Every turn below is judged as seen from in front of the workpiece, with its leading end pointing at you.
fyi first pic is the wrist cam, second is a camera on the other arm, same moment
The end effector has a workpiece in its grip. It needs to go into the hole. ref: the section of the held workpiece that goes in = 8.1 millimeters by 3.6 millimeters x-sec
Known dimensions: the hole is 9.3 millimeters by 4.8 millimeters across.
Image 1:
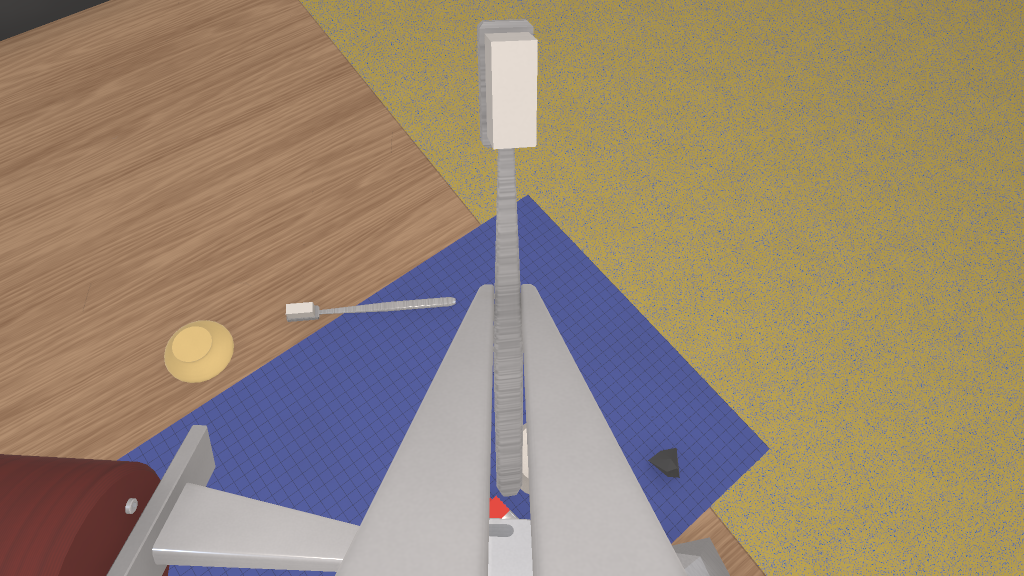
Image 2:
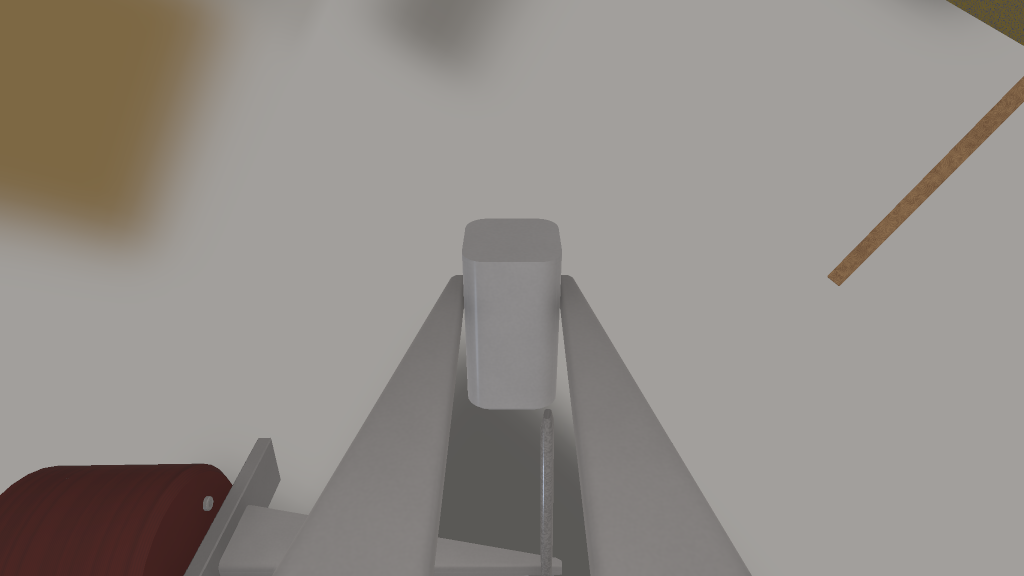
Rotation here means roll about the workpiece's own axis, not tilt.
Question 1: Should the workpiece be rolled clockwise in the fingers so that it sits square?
No
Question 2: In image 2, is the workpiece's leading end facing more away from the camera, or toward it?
Toward
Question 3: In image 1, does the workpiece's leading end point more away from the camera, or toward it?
Away
